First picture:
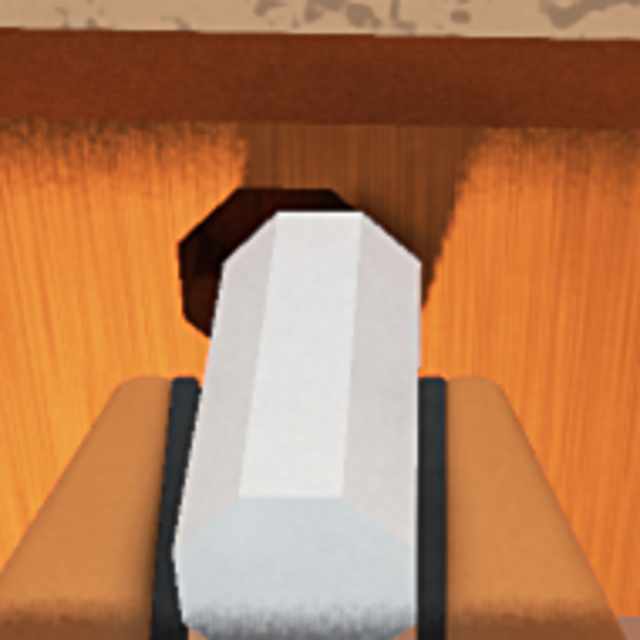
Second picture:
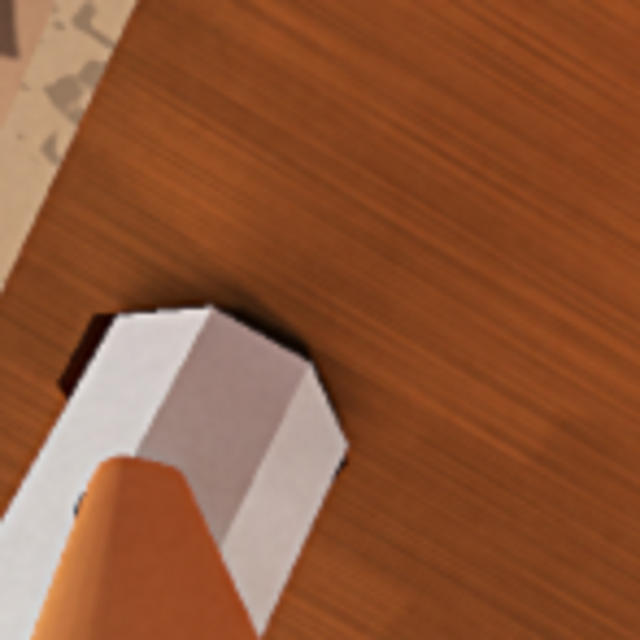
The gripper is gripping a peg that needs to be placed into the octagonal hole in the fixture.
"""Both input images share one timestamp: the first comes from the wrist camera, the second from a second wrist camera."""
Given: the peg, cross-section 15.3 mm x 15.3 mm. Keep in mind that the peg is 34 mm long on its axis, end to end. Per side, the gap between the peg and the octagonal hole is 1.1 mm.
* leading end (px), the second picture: (214, 412)
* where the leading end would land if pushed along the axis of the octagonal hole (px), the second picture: (221, 397)
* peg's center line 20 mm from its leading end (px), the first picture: (309, 453)
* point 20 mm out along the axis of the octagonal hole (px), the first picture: (269, 438)
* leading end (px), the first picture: (324, 296)
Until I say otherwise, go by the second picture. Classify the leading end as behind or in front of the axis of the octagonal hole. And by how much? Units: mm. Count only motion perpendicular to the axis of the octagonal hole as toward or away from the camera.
3 mm in front
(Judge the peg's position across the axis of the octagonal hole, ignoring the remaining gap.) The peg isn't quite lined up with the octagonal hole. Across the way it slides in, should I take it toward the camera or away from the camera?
away
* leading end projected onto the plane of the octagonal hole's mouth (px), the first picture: (325, 287)
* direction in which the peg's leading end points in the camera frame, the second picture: [0.34, -0.76, 0.55]
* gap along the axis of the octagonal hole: 1 mm
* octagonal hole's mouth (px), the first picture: (288, 283)
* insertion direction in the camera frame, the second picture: [0.34, -0.76, 0.55]
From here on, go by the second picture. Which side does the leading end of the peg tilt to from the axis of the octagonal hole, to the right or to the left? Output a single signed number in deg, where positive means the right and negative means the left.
0
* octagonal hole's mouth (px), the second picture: (200, 422)
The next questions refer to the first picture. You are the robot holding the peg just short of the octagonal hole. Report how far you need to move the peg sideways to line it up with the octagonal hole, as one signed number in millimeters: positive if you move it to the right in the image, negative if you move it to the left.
-3 mm
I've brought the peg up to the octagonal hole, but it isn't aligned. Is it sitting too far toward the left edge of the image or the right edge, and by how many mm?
The right edge, 3 mm
